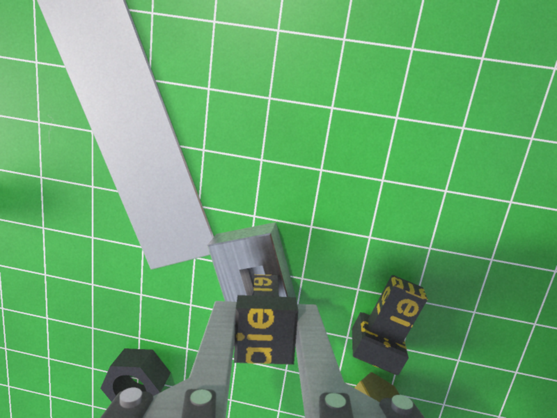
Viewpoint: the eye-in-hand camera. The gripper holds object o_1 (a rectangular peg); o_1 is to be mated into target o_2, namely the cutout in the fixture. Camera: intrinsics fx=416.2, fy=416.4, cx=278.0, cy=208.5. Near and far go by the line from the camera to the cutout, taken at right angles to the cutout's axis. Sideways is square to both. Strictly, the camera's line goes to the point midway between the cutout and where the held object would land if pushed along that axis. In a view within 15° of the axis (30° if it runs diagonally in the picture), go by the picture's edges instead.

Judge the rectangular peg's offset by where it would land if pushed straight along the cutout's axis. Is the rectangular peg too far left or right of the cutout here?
right
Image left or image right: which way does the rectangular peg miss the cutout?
Image right
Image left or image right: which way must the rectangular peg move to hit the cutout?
Image left
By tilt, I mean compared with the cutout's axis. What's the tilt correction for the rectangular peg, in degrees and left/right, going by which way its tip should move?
9° right
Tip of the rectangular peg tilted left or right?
Left
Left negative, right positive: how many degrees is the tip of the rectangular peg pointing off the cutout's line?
-9°
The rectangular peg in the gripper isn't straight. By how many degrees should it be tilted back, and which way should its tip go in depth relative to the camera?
6°, tip toward the camera
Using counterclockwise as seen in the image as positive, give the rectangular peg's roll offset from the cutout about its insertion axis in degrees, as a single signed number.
-18
